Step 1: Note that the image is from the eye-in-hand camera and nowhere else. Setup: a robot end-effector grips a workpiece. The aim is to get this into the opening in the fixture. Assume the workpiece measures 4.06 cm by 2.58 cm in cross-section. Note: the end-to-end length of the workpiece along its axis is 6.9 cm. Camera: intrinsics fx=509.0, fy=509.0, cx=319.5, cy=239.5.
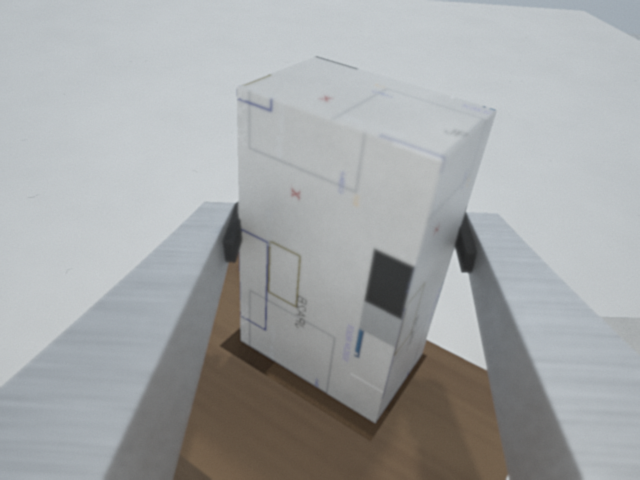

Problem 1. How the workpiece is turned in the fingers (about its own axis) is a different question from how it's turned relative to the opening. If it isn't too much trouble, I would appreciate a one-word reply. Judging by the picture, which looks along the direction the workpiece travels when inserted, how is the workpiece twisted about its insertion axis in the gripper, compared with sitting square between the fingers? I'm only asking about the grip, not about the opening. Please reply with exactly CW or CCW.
CW
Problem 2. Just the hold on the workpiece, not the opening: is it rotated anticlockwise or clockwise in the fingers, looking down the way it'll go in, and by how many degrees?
Clockwise, 31°
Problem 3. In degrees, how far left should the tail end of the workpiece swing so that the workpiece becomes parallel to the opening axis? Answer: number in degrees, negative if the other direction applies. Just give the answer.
0
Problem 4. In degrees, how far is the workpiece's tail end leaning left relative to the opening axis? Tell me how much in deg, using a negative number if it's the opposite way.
0
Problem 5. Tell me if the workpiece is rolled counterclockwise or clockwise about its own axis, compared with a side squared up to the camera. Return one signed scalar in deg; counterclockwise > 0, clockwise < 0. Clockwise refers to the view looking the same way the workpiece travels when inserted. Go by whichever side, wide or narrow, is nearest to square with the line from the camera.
-27
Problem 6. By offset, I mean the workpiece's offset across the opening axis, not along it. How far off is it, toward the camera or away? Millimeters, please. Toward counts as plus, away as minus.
-1.0 mm
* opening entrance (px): (324, 350)
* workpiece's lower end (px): (331, 347)
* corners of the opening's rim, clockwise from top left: (218, 345), (289, 283), (427, 355), (370, 441)
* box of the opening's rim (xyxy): [218, 283, 427, 441]
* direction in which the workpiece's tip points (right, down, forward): [-0.08, 0.79, 0.60]
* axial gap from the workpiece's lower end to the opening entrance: 0.6 mm
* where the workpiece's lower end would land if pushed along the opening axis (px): (331, 348)
